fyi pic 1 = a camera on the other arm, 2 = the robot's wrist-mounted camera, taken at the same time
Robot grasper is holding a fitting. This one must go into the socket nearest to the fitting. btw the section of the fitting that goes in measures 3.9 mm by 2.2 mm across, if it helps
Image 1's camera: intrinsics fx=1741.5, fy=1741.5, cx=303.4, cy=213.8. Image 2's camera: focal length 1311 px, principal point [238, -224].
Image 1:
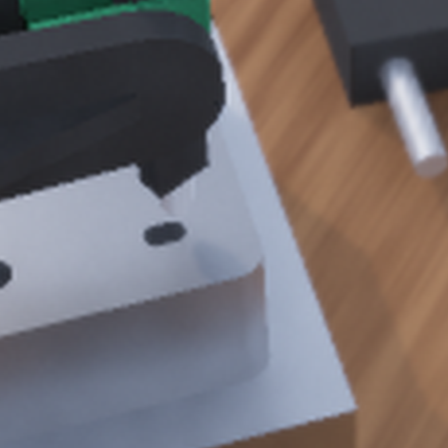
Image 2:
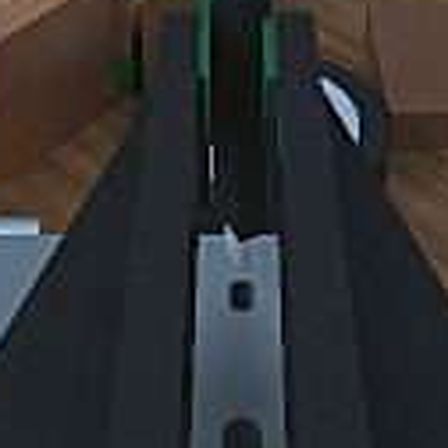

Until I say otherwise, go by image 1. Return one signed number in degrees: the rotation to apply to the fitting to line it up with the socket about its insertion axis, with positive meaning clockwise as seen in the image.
27
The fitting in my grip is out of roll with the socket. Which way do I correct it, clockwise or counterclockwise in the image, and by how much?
Clockwise, by 27°.
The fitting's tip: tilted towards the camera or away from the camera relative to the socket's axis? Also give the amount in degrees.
0°
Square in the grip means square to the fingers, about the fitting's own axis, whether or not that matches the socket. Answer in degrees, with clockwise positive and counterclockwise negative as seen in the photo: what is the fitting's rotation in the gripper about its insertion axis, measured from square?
-27°
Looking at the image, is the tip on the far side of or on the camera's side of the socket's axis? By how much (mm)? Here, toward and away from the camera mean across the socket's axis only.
0 mm
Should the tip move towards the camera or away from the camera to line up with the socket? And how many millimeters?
0 mm
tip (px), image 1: [179, 213]
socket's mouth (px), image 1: [164, 233]
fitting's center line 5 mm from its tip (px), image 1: [175, 182]
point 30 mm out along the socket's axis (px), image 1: [135, 24]
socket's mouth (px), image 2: [241, 295]
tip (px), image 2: [239, 265]
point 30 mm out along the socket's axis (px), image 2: [242, 60]
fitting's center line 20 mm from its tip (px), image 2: [239, 113]
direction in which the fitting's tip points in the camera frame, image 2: [0.00, 0.93, 0.38]
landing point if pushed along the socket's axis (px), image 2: [239, 282]
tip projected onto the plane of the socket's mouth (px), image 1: [181, 228]
